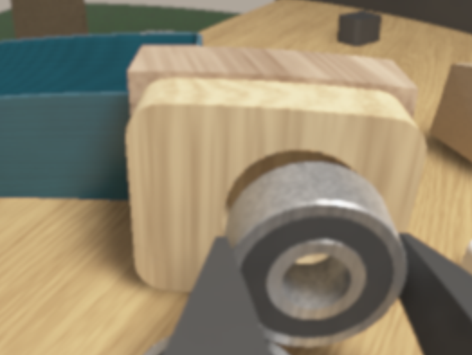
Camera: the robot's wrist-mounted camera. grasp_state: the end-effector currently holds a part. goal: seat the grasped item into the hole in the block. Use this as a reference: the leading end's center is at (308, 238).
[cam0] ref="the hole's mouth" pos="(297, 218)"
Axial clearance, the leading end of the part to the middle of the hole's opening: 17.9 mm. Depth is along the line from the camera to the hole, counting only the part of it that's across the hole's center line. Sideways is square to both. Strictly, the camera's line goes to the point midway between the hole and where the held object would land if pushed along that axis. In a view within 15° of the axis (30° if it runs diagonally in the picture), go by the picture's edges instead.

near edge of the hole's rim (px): (284, 152)
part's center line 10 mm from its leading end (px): (313, 263)
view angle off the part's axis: 37 deg
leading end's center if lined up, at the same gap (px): (303, 258)
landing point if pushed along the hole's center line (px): (300, 199)

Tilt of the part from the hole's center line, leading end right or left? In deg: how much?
1 deg left

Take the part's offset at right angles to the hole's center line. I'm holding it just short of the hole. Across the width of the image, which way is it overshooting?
To the right.

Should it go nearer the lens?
No

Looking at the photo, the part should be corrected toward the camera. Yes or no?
No
